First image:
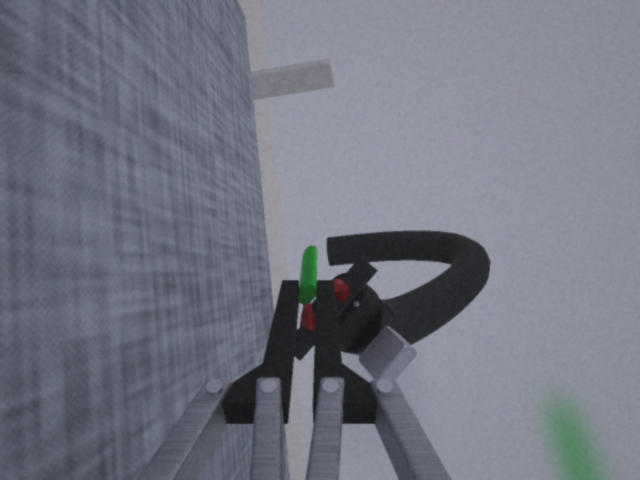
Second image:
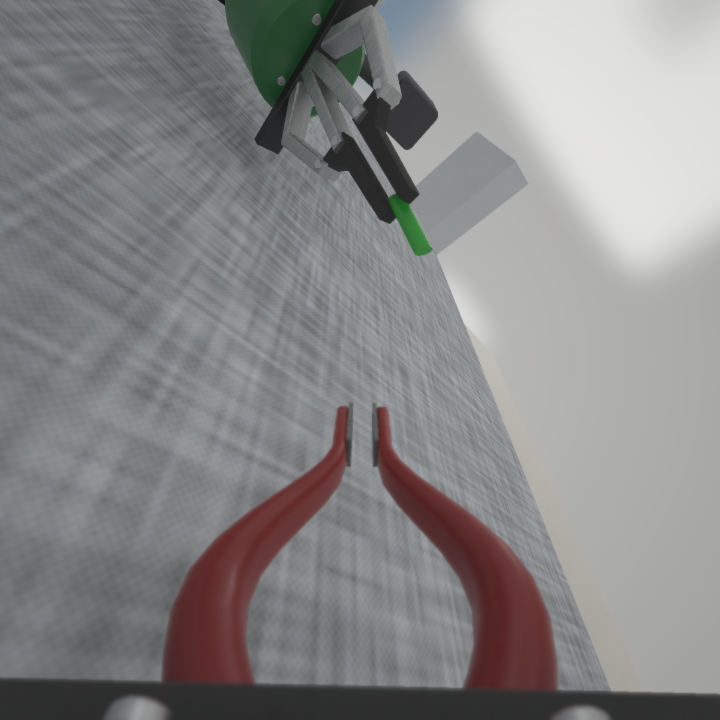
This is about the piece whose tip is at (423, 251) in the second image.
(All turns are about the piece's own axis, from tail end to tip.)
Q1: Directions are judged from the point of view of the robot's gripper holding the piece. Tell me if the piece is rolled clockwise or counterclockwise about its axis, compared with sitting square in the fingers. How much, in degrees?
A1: clockwise, 30°

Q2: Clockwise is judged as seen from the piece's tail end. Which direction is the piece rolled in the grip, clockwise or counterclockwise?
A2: clockwise

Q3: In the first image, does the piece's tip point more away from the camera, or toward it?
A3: away

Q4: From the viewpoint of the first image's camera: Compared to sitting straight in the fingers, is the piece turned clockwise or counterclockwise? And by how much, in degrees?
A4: clockwise, 30°
